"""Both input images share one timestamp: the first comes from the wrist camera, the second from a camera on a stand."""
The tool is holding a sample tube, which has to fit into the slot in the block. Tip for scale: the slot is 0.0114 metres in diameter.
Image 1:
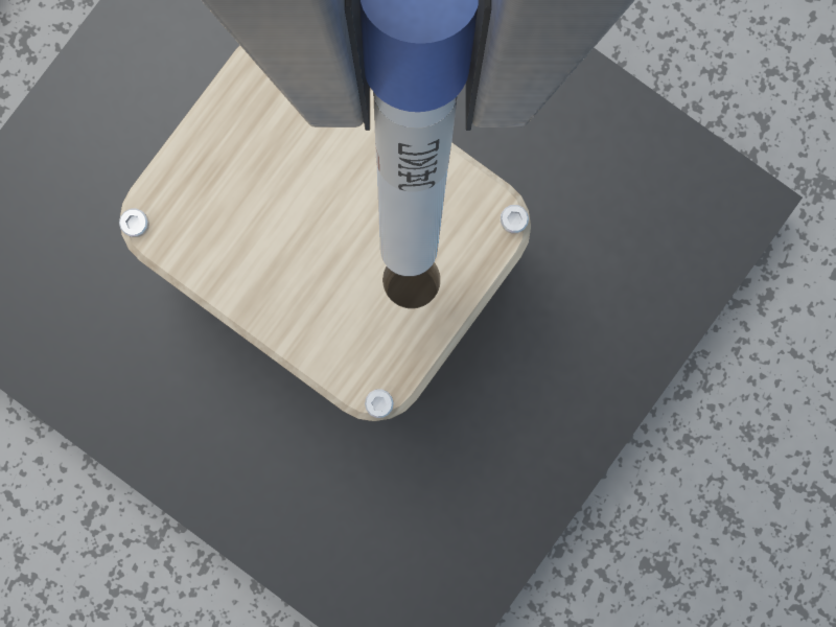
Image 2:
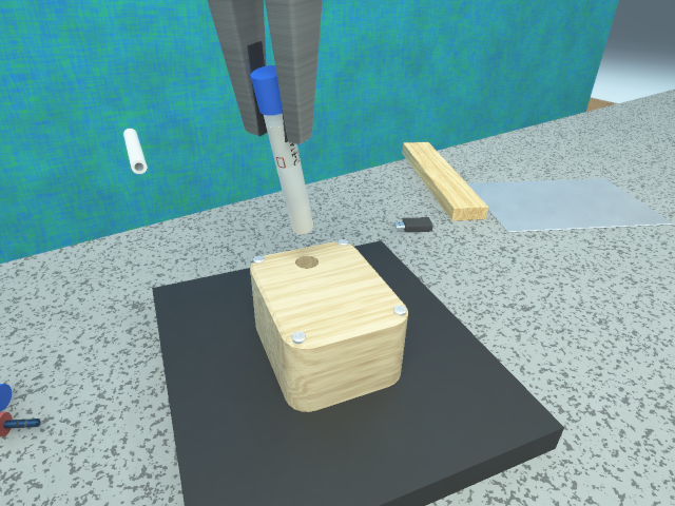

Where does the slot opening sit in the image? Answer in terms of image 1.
[411, 279]

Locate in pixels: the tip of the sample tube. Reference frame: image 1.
[408, 250]

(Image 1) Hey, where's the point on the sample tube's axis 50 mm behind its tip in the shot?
[414, 106]

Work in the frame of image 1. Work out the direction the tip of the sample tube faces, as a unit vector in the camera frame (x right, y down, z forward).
[-0.02, 0.29, 0.96]

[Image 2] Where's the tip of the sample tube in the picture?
[303, 228]

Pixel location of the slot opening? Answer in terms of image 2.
[307, 262]

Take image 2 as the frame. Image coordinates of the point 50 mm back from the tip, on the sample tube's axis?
[280, 130]

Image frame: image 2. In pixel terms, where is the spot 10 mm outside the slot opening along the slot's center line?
[306, 244]

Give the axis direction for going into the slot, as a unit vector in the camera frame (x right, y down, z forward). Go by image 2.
[-0.02, 0.85, 0.53]

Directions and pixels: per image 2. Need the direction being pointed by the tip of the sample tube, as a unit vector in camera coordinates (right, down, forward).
[0.12, 0.72, 0.68]

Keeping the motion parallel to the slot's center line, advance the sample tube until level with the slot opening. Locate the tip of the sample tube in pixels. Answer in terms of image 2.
[304, 265]

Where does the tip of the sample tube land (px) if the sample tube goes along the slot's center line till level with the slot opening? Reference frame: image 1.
[409, 263]

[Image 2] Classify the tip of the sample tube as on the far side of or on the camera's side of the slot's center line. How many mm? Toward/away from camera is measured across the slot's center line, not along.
camera's side, 2.9 mm

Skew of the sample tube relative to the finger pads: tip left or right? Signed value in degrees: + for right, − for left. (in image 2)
1

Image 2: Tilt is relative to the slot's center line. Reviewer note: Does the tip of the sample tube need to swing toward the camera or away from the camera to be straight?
The tip needs to swing 11° toward the camera.

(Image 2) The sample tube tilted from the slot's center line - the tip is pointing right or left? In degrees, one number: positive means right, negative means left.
9

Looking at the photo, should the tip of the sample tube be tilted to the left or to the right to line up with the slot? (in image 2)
To the left.

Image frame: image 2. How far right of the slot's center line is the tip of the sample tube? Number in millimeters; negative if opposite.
-1.5

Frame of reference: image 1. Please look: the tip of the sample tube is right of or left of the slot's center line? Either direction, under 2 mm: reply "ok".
ok
